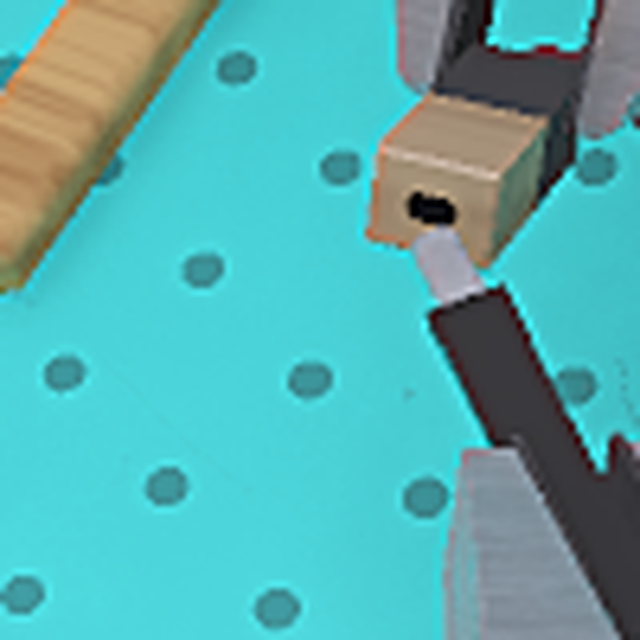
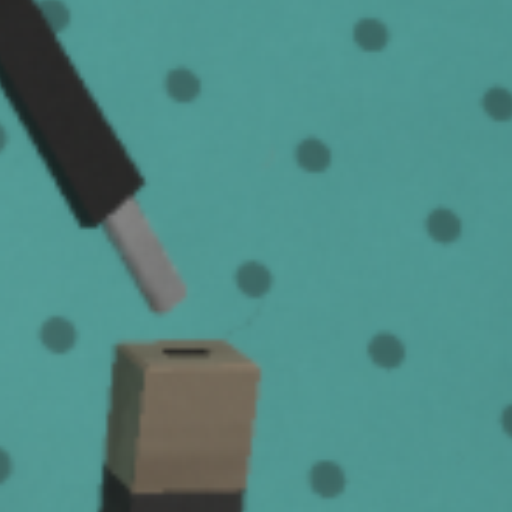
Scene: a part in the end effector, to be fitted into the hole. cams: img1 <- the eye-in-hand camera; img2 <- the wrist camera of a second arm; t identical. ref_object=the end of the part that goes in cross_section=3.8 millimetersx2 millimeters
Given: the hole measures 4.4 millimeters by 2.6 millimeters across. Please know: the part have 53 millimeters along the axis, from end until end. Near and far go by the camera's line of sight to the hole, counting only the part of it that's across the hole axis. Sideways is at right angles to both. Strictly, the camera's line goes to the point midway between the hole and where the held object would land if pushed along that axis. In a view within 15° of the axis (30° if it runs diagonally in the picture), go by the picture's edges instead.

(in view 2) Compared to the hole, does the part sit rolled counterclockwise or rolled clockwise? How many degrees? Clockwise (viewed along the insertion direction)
Can't tell exactly from this view: somewhere between 10° clockwise and 26° counterclockwise. I'd look again from closer, or from another side.
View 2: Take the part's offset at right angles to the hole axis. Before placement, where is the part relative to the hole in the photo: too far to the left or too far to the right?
It's too far to the left.
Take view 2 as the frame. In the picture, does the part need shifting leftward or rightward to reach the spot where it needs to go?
It needs shifting rightward.
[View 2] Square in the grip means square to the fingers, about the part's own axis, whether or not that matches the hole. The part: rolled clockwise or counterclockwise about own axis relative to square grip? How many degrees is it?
Unclear from this view: probably between 6° counterclockwise and 42° counterclockwise. I'd look again from closer, or from another side.
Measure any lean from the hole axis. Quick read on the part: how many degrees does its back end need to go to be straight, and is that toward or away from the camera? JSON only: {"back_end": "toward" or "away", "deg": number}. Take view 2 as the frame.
{"back_end": "away", "deg": 12}
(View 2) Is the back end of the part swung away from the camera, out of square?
No
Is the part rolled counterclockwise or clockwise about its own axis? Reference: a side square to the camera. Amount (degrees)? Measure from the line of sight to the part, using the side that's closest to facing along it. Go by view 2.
Can't tell exactly from this view: probably between 12° counterclockwise and 61° counterclockwise. A closer look or another angle would help.
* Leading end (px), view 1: [432, 239]
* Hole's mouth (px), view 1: [430, 210]
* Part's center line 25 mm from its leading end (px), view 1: [519, 411]
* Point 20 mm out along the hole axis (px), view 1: [338, 316]
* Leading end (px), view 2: [171, 303]
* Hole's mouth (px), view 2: [186, 352]
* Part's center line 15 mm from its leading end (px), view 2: [90, 166]
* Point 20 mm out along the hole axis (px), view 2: [211, 129]
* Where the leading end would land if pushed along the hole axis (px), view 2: [166, 352]
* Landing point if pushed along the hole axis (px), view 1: [452, 216]
